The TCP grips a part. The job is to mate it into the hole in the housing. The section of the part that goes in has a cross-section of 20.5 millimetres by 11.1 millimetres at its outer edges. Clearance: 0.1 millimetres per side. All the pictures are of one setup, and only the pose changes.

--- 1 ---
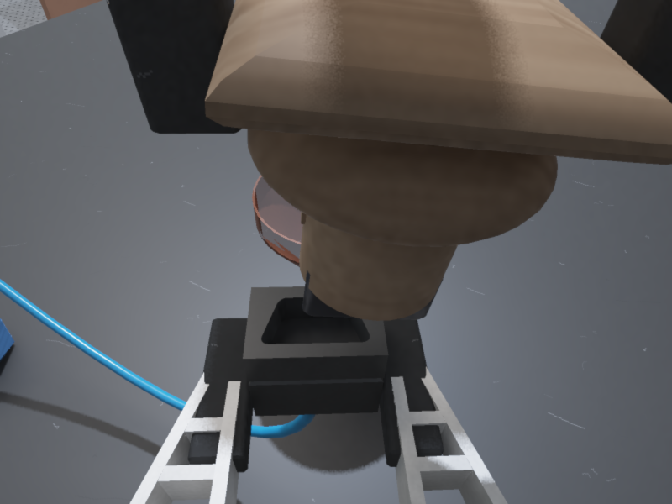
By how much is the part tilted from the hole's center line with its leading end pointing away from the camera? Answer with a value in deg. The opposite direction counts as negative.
+2
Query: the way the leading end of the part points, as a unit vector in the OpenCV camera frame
[-0.13, 0.68, 0.72]

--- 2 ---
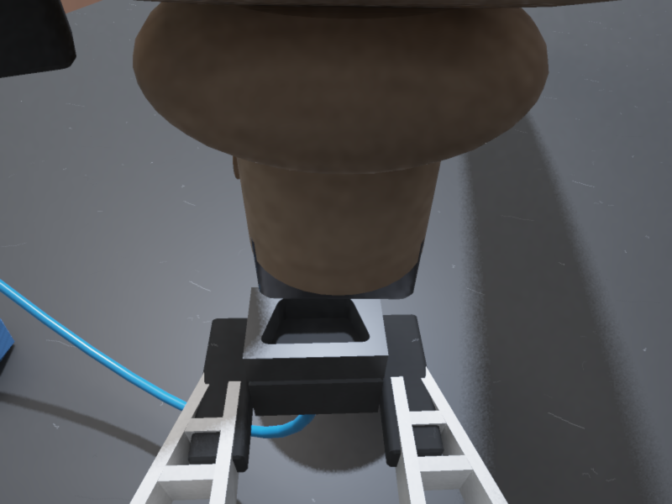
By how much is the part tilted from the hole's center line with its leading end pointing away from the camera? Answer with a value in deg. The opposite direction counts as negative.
0
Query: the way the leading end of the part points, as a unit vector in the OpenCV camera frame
[-0.01, 0.72, 0.70]
